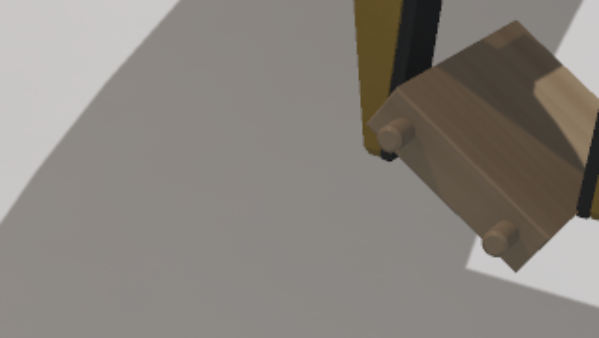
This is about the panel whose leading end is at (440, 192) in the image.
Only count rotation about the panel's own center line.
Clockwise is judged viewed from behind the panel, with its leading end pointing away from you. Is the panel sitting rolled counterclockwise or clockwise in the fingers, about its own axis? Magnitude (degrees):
31° counterclockwise

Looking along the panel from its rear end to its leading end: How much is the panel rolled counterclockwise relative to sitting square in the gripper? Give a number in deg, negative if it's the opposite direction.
31
